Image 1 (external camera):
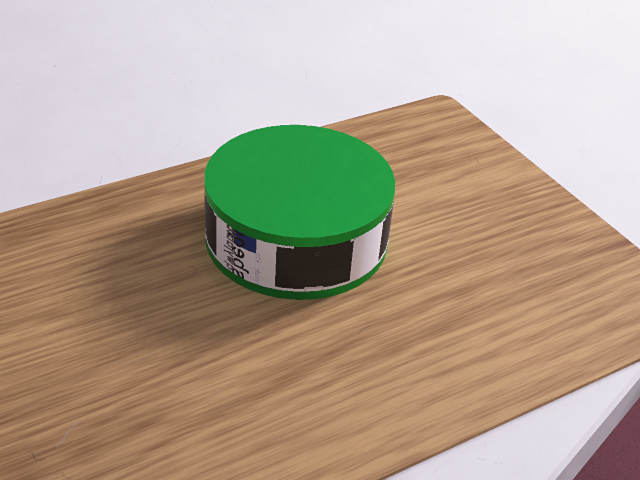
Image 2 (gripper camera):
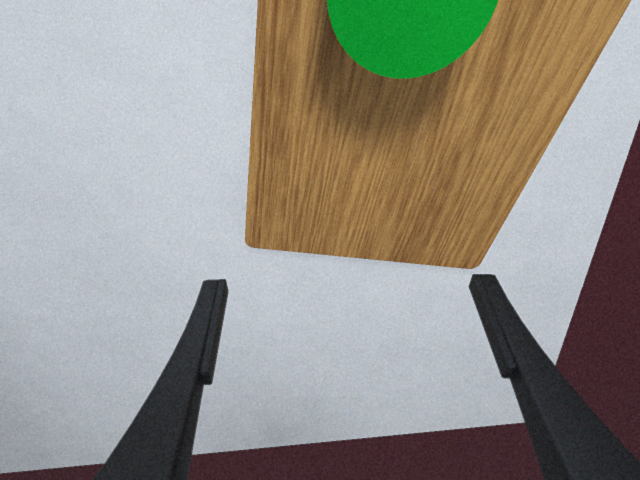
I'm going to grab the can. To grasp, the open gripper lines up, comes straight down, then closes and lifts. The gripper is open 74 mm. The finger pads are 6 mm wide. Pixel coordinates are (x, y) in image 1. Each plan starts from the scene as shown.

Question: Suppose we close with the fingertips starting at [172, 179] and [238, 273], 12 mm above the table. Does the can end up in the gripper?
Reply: No

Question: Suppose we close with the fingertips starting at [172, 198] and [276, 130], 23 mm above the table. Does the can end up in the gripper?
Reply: No
